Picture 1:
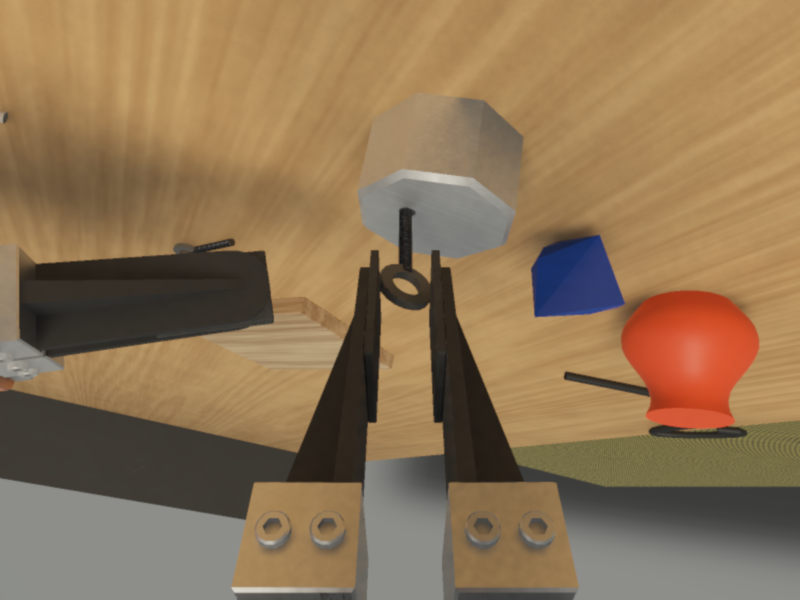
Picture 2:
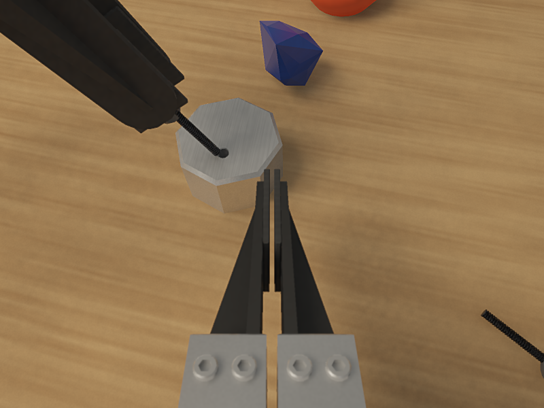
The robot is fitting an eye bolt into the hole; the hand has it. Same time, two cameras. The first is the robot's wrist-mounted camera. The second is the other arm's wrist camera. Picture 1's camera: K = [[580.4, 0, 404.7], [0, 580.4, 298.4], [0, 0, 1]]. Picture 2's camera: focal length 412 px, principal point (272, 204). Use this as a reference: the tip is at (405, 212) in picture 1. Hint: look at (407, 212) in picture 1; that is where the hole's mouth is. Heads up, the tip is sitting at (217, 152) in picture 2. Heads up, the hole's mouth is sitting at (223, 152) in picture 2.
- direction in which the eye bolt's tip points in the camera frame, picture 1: [0.00, -0.66, 0.75]
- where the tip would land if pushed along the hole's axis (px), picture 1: (406, 208)
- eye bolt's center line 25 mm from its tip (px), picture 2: (181, 119)
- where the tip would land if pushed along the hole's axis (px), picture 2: (217, 154)
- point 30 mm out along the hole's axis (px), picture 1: (390, 301)
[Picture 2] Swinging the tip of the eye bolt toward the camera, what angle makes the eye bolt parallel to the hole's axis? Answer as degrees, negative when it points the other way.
-10
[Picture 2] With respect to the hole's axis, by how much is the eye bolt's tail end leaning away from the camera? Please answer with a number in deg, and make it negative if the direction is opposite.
10
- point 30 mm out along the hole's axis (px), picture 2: (213, 109)
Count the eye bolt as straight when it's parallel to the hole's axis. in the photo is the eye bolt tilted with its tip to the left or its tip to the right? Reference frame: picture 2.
right
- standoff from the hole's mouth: 1.4 mm
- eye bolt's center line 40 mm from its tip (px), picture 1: (405, 298)
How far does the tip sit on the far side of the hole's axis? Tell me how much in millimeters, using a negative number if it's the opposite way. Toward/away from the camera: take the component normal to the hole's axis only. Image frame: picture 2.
-0.2
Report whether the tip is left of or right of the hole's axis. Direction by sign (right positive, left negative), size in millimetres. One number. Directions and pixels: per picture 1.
-0.5
